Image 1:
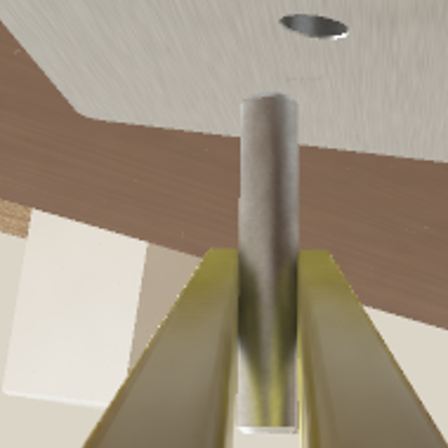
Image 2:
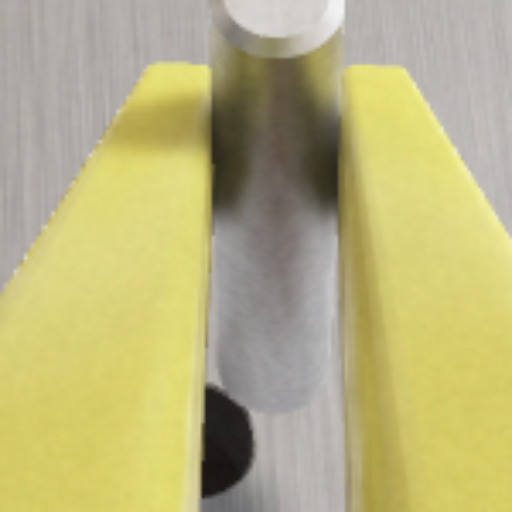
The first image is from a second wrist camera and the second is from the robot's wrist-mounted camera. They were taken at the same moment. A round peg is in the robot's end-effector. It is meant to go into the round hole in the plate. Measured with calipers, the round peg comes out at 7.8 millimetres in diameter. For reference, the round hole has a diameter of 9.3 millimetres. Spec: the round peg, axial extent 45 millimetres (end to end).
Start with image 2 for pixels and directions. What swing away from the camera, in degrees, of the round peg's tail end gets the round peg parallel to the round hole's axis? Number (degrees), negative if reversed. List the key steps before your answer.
If it were straight, the round peg would be seen about 30° from end-on
It's seen about 28° from end-on
Its tail end leans 30 - 28 = 2° closer to the camera, so its leading end points farther from the camera
=> 2

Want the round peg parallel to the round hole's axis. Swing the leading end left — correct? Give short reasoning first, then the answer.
Leading end at [273, 370]
30 mm back along its center line: [275, 135]
If it were straight, that would be at [341, 130]
The difference has a component of 62.2 px left
At about 16.47 px/mm, that's 62.2 / 16.47 = 3.8 mm
Its tail end leans asin(3.8 / 30) = 7° that way, so its leading end points right
=> yes

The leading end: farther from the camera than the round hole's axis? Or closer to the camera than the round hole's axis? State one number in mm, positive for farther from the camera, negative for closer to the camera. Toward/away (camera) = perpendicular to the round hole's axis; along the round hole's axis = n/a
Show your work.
Image 2: leading end at [273, 370], round hole at [190, 438]
Image 1: leading end at [269, 98], round hole at [314, 26]
Let g be the gap along the axis, d the offset away from image 2's camera, and s the offset to the right in image 2
s ≈ 4.4 mm
In image 2 it looks 5.9 mm out along the axis: 0.48 g + 0.88 d - 0.02 s = 5.9
In image 1 it looks 10.3 mm out along the axis: 0.95 g + 0.3 d - 0.06 s = 10.3
Solving: g = 10.8 mm, d = 0.9 mm
=> 0.9
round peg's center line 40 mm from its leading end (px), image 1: [267, 396]
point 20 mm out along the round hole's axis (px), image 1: [293, 170]
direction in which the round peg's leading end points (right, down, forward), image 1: [0.01, -0.99, 0.15]
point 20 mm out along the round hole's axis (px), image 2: [224, 297]
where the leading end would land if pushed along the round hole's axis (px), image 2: [253, 442]
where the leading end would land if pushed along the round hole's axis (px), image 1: [281, 22]

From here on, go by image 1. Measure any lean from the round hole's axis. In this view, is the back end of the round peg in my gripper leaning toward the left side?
No

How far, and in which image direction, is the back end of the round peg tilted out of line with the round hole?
8° to the right
